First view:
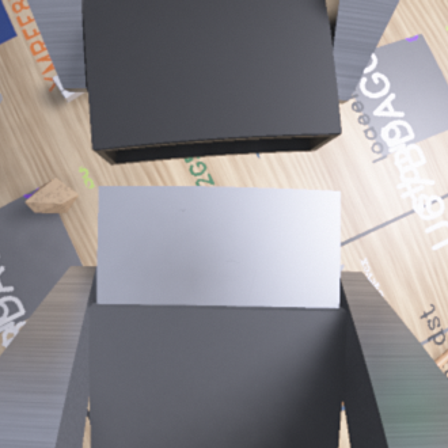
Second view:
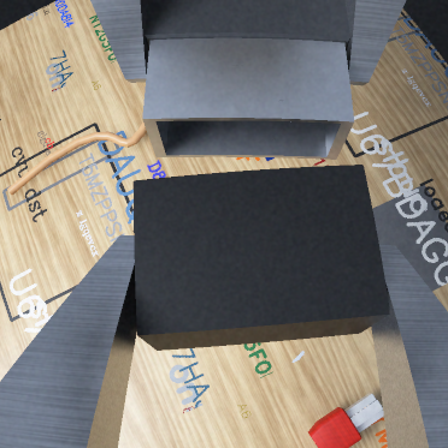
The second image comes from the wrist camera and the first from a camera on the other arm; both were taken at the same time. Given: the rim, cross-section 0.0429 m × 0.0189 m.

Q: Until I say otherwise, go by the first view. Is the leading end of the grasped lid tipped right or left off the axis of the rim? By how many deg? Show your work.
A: Leading end at [215, 149]
30 mm back along its center line: [203, 15]
If it were straight, that would be at [216, 19]
The difference has a component of 12.4 px left
At about 4.68 px/mm, that's 12.4 / 4.68 = 2.6 mm
Its rear end leans asin(2.6 / 30) = 5° that way, so its leading end points right
Answer: Right, 5 deg
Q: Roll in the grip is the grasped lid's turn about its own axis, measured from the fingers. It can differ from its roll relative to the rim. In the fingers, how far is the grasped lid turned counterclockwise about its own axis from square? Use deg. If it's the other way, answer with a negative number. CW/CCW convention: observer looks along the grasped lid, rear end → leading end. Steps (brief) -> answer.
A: Across its leading end, its midline runs from [101, 159] to [327, 144]
Square in the fingers, that would run from [102, 159] to [328, 143]
So it's rolled about 0°
Answer: 0
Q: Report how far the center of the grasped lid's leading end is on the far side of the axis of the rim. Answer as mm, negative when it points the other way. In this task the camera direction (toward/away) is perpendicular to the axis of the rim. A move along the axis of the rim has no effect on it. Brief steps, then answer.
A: The first view: leading end at [215, 149], rim at [218, 194]
The second view: leading end at [248, 194], rim at [247, 139]
Let g be the gap along the axis, d the offset away from the first view's camera, and s the offset to the right in the first view
s ≈ -0.6 mm
In the first view it looks 9.5 mm out along the axis: 0.99 g - 0.15 d = 9.5
In the second view it looks 12.3 mm out along the axis: 0.89 g + 0.45 d - 0.03 s = 12.3
Solving: g = 10.6 mm, d = 6.4 mm
Answer: 6.4
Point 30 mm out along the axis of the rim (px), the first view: [218, 51]
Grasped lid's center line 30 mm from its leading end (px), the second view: [262, 327]
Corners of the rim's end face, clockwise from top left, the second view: [142, 119], [354, 121], [336, 159], [156, 157]
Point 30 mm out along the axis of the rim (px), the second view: [248, 274]
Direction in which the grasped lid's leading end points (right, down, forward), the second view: [-0.08, -0.97, 0.25]
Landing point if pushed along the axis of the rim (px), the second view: [248, 151]
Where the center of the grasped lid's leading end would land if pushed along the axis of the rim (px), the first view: [215, 199]
